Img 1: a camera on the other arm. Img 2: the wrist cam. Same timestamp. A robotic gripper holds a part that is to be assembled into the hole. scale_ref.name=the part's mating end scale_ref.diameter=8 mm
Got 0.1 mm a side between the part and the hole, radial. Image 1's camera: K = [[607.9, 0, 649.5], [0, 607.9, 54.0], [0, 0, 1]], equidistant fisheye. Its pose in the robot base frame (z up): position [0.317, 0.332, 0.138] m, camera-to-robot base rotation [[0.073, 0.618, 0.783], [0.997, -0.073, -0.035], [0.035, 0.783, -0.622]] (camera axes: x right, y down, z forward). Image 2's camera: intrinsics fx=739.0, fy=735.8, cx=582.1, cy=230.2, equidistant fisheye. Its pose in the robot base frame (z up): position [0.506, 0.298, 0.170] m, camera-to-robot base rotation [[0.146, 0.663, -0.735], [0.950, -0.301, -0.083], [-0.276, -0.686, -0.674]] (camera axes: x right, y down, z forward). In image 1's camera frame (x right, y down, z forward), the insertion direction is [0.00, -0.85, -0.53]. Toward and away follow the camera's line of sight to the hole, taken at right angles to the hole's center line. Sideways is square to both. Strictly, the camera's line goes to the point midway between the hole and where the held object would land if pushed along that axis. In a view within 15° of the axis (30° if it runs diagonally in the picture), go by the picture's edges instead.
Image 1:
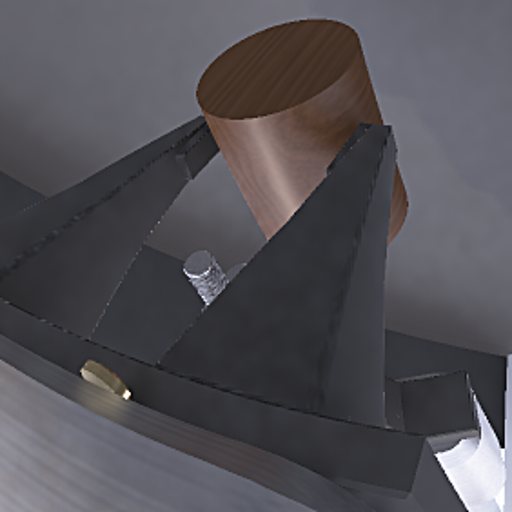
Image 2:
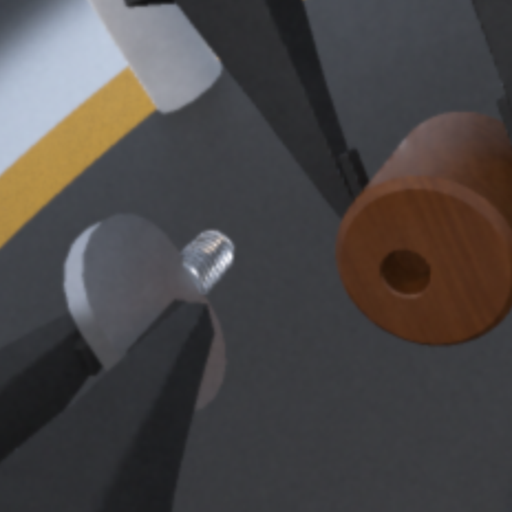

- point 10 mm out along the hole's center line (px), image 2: (390, 305)
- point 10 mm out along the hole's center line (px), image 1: (340, 250)
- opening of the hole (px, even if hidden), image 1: (325, 219)
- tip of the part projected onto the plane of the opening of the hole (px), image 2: (224, 243)
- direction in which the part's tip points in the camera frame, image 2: [0.07, -0.42, 0.91]
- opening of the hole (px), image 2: (405, 274)
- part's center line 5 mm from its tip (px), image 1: (207, 277)
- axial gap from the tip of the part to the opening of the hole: 2.8 mm
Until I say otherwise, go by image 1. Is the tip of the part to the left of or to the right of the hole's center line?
left
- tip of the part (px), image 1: (198, 262)
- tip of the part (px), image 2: (217, 250)
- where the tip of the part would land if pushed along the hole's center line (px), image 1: (192, 254)
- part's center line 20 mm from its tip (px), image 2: (155, 309)
